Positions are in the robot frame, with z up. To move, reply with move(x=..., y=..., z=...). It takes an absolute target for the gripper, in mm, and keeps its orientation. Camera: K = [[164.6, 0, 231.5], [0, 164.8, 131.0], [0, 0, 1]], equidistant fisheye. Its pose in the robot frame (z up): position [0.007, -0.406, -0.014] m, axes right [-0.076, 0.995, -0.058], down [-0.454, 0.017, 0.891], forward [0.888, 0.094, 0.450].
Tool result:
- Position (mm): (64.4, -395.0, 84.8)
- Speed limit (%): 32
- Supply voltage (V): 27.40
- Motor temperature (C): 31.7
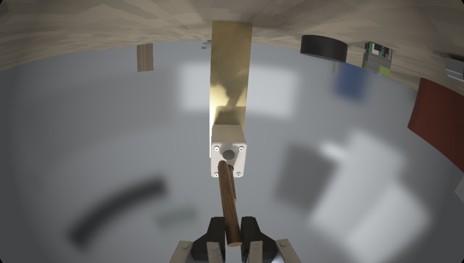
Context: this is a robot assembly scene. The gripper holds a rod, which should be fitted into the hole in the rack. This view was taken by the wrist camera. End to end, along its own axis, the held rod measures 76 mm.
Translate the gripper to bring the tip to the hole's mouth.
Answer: move(x=73.6, y=-388.6, z=82.7)
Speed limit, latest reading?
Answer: 32%
